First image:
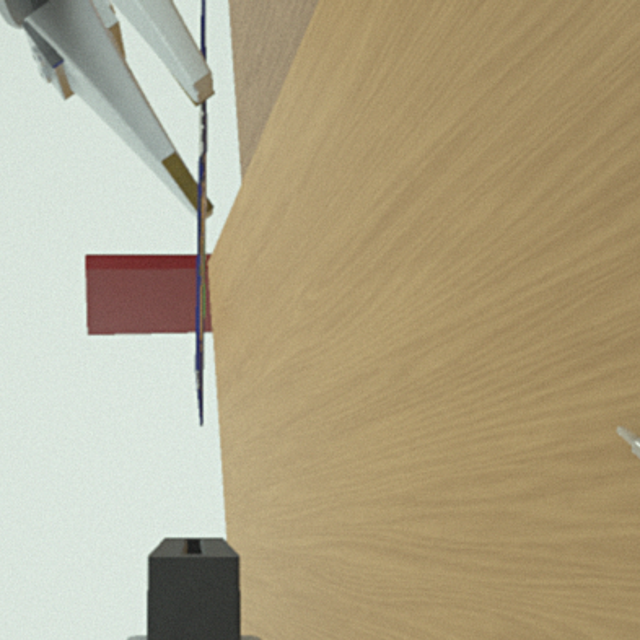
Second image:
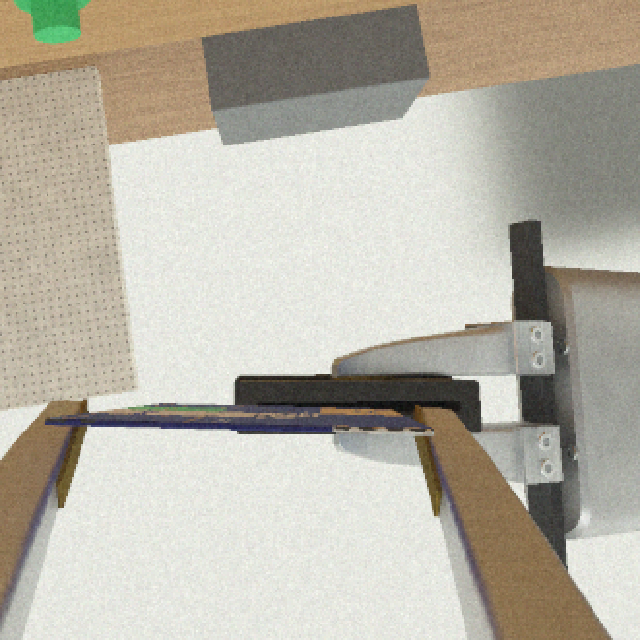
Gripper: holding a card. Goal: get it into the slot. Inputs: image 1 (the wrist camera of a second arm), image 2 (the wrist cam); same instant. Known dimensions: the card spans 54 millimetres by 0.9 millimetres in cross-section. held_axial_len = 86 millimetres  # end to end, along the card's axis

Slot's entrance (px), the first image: [193, 544]
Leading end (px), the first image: [199, 403]
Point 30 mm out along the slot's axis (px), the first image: [193, 393]
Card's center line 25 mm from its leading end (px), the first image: [201, 300]
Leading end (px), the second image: [274, 408]
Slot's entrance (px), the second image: [358, 407]
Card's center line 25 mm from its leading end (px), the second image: [266, 411]
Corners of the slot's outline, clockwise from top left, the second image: [256, 402], [460, 401], [460, 412], [256, 413]
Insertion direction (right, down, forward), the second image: [0.00, 0.21, 0.98]
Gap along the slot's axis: 31.5 mm
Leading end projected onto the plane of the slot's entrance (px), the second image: [271, 402]
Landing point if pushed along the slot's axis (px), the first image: [199, 539]
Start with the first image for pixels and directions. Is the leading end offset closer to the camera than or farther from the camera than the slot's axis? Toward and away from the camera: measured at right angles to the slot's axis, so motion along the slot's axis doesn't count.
Farther
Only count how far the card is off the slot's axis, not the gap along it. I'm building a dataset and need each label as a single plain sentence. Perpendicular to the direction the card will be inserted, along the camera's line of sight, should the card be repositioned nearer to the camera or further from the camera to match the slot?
It should be repositioned nearer to the camera.
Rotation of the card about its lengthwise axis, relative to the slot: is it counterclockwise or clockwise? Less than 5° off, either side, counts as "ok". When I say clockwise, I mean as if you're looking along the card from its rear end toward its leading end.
ok
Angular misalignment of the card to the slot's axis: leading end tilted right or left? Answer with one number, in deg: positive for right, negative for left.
-1
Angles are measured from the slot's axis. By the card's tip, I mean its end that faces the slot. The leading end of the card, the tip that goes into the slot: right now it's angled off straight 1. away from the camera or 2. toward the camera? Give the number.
2
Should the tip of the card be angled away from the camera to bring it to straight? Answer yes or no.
yes
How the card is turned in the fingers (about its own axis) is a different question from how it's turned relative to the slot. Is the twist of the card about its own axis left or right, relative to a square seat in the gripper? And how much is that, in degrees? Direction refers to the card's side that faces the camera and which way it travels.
0°
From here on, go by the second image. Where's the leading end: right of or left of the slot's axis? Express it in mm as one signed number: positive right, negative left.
-23.9
